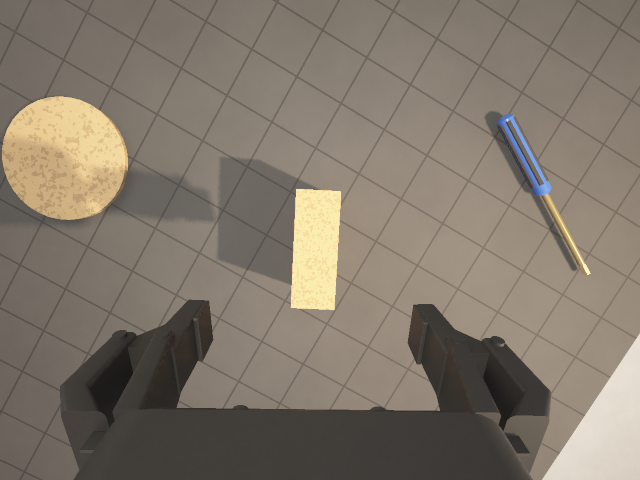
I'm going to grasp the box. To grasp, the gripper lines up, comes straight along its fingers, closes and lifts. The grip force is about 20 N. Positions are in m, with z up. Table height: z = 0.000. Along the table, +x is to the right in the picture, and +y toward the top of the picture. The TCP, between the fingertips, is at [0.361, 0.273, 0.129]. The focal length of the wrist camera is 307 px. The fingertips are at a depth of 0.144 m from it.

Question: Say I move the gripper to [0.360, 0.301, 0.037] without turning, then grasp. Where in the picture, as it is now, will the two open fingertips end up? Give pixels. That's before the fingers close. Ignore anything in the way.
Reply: [249, 242] and [372, 244]

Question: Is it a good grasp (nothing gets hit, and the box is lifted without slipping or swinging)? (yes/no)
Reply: yes
